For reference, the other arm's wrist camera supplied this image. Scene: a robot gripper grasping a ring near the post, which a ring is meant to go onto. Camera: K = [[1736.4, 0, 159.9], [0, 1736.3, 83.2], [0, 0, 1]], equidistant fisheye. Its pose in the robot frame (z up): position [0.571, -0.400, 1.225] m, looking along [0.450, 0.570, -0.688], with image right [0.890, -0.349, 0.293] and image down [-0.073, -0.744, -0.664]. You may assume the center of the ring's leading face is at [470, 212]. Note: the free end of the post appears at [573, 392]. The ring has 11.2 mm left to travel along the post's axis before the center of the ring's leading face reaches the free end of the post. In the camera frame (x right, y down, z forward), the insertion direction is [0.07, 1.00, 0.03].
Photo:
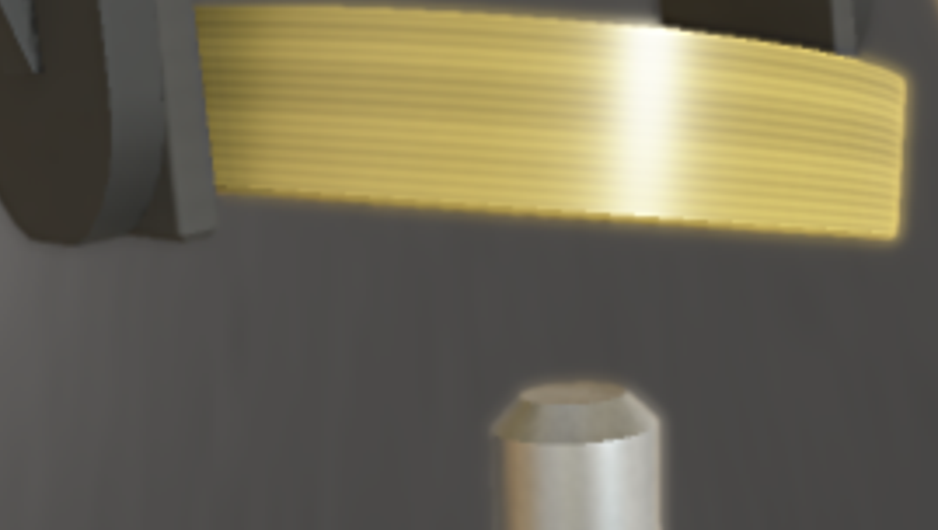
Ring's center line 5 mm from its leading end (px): [476, 123]
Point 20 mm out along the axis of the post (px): [557, 47]
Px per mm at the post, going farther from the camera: 3.8
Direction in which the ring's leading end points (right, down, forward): [-0.08, 0.99, -0.06]
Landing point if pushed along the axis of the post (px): [479, 407]

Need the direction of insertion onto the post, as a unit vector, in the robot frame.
[0.00, -0.75, -0.66]

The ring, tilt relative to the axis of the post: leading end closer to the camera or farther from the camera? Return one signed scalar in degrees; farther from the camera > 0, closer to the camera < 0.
-7

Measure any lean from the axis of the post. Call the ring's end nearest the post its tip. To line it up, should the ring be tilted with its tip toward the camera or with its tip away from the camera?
Tilt it 7° with its tip away from the camera.

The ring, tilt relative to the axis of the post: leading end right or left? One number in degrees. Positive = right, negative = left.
-7

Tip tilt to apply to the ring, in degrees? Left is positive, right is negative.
-7°

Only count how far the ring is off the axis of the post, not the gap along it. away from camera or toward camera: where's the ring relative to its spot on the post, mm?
toward camera, 2.7 mm

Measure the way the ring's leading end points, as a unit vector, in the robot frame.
[-0.17, -0.75, -0.64]

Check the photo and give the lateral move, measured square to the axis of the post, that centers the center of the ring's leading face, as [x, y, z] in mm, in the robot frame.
[6.0, -0.8, 0.9]
